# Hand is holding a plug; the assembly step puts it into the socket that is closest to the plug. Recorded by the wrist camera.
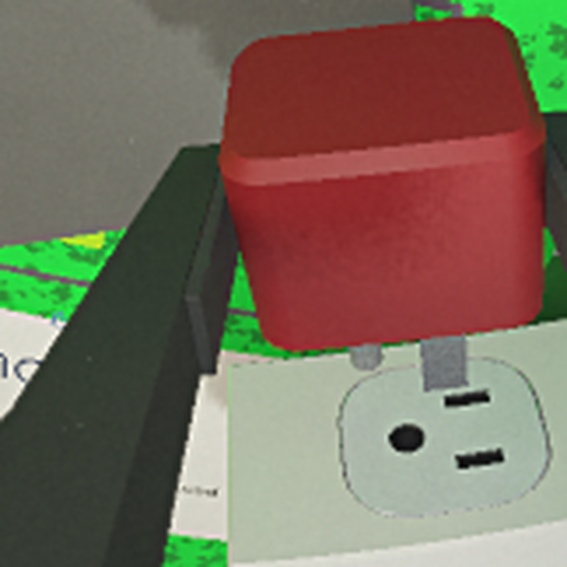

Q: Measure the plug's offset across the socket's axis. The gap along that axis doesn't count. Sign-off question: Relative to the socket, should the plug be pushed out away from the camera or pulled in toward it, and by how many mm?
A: Out away from the camera, 1.5 mm
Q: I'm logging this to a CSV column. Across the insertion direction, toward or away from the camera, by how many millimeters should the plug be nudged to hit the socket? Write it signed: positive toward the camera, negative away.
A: -1.5
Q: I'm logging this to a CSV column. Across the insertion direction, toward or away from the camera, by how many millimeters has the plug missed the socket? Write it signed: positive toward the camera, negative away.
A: 1.5
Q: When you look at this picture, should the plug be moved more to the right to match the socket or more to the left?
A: right
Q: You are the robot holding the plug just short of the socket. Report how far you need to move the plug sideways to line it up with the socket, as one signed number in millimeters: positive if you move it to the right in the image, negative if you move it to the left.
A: +4.6 mm
